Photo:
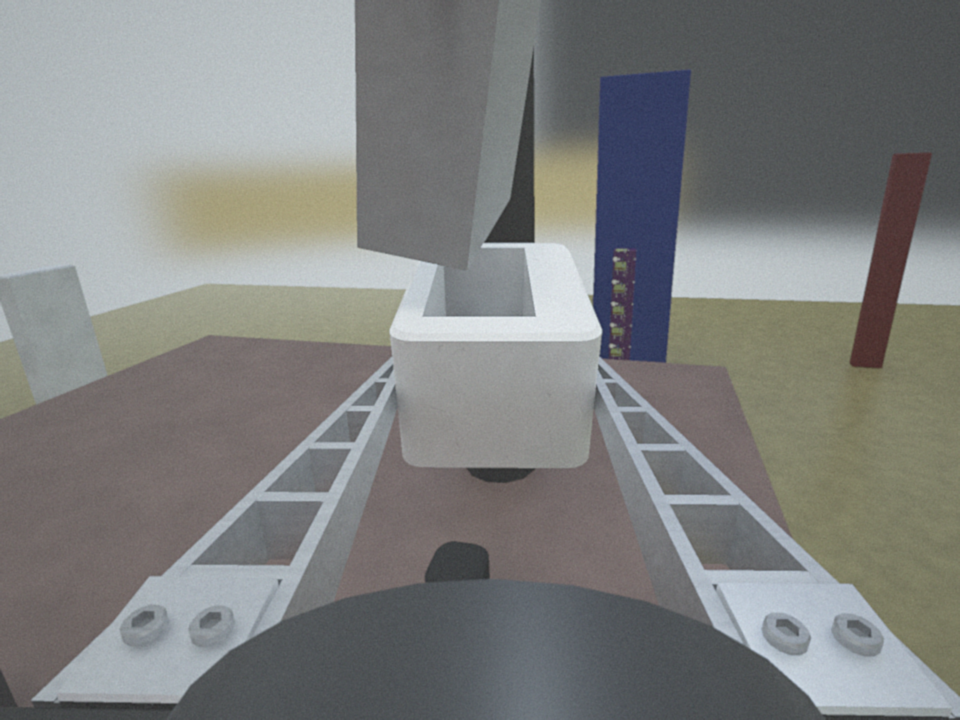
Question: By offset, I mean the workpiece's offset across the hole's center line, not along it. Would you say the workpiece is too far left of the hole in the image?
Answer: Yes
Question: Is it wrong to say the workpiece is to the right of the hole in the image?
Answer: Yes
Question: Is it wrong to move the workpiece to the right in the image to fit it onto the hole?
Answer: No
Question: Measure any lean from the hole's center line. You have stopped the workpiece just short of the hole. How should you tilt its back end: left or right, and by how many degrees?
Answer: Left, 7°
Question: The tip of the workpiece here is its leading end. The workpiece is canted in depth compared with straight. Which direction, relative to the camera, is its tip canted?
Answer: Away from the camera
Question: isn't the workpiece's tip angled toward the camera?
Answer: no
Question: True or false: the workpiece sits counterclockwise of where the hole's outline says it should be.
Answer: False.
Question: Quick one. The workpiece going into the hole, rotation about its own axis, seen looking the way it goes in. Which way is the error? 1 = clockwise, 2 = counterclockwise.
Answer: 1
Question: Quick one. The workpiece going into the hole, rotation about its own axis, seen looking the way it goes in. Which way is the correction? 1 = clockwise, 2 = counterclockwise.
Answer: 2
